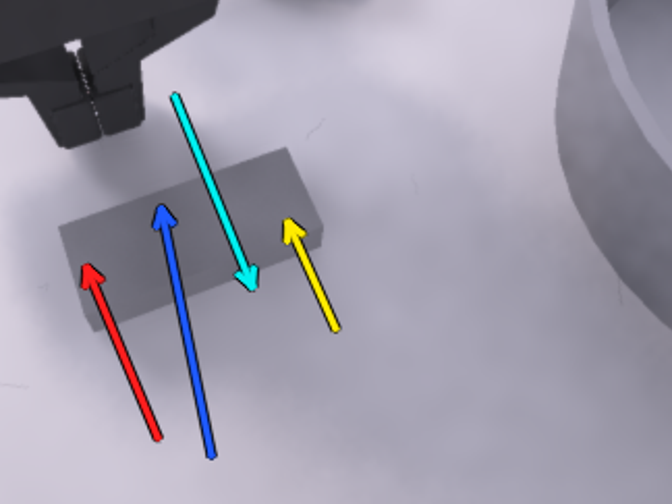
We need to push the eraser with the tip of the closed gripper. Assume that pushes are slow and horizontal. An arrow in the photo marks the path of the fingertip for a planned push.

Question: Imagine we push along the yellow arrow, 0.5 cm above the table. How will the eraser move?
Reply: It slides, and turns counterclockwise by about 25° (seen from above).
